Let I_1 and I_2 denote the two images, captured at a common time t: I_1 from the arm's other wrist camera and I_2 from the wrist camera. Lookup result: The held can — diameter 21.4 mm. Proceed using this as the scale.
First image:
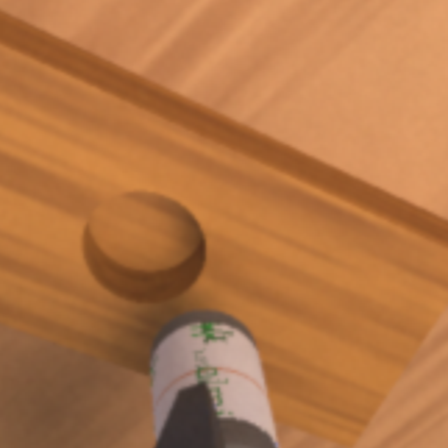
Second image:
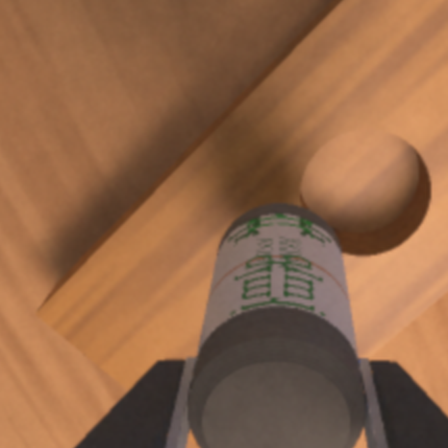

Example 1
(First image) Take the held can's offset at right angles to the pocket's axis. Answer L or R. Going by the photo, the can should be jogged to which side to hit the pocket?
L
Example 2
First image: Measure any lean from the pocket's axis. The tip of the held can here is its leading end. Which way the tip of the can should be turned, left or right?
It should be turned to the right.
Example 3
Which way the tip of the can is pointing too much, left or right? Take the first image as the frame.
It points too much to the left.
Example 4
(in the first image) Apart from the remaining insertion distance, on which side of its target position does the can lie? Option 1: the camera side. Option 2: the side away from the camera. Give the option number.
2
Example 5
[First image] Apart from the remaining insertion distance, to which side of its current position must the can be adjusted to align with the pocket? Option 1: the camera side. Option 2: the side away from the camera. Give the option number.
1
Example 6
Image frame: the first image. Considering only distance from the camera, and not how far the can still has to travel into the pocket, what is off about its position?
It is too far from the camera
